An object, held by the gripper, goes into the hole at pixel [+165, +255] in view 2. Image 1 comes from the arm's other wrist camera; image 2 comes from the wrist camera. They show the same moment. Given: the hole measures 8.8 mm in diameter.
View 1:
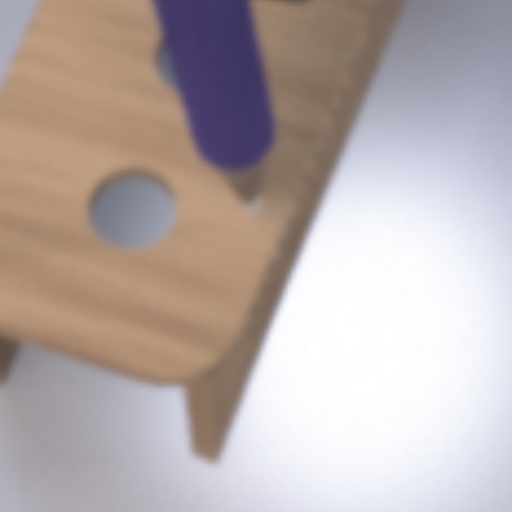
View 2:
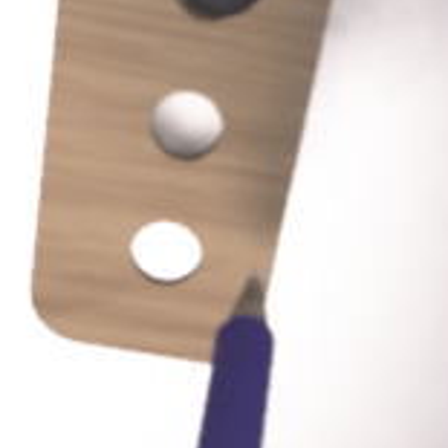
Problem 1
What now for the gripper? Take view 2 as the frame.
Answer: Tilt the object's tail end 3.8 degrees to the right and 3.6 degrees nearer to the camera, pivoting on its leading end. Shift the object 12.2 mm to the left and 1.0 mm further from the camera. Then guide it straight in.
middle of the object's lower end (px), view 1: [253, 211]
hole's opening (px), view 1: [132, 208]
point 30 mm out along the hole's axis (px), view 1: [107, 52]
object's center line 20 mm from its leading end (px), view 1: [231, 120]
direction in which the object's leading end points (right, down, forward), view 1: [0.18, 0.28, 0.94]
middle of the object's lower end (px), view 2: [257, 266]
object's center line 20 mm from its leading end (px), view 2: [244, 351]
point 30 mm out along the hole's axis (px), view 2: [151, 372]
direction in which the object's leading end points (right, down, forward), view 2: [0.09, -0.68, 0.73]
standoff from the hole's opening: 3.2 mm
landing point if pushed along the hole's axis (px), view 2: [257, 255]
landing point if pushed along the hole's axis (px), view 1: [254, 226]

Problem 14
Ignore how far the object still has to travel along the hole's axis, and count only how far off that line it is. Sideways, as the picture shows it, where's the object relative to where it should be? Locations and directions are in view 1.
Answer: Too far right

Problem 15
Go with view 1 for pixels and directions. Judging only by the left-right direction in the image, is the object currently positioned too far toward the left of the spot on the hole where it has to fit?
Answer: No
